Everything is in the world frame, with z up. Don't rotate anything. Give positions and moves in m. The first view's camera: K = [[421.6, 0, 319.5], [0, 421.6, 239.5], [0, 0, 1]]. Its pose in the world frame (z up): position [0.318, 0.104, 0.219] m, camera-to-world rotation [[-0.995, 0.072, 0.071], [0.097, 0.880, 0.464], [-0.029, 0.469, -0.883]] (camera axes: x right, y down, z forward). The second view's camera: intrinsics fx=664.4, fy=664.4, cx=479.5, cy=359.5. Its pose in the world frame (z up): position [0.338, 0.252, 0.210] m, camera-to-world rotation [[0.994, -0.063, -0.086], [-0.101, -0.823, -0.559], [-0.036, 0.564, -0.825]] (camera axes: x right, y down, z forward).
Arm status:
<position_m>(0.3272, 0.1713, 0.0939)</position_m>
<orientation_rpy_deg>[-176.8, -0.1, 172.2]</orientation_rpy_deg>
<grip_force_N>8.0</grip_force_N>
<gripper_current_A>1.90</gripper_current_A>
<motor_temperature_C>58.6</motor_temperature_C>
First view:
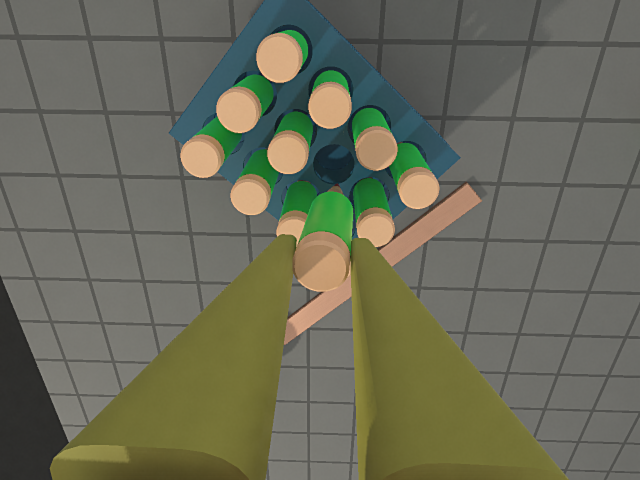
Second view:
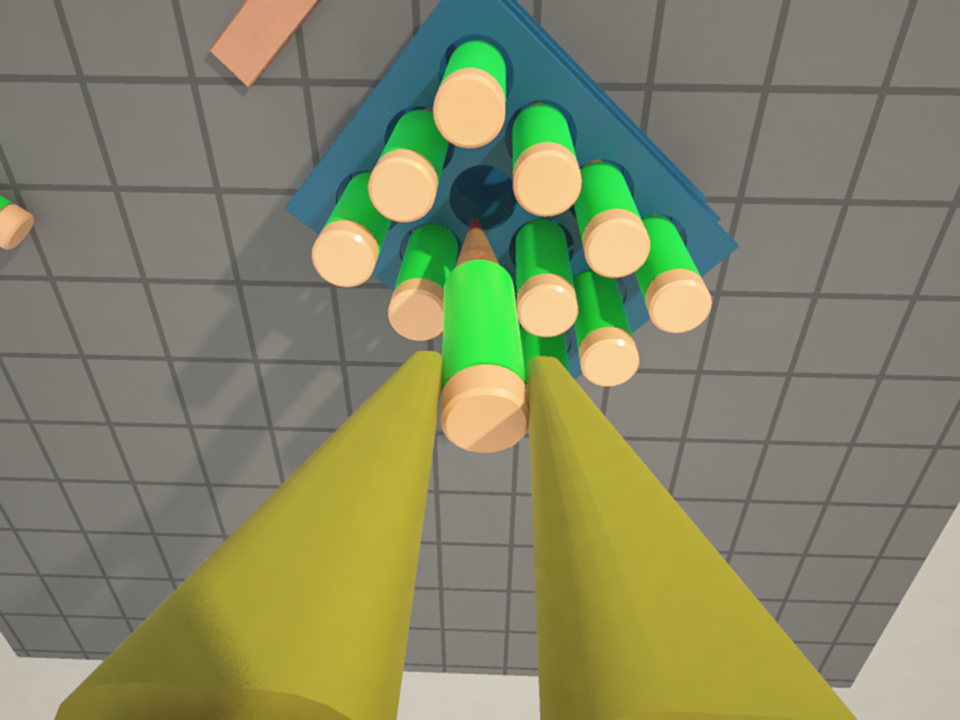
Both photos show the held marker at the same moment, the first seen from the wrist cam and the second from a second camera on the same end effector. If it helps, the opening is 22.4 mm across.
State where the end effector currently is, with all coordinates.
(0.3272, 0.1713, 0.0939)
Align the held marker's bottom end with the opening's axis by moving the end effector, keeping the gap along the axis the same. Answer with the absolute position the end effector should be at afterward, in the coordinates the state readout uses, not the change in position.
(0.3286, 0.1689, 0.0939)
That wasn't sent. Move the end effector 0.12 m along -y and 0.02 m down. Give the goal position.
(0.3272, 0.0513, 0.0739)
